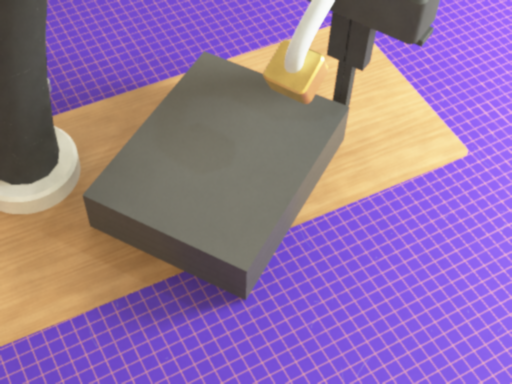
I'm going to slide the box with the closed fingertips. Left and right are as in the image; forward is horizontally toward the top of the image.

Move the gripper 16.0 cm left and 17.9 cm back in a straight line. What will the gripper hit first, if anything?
The box
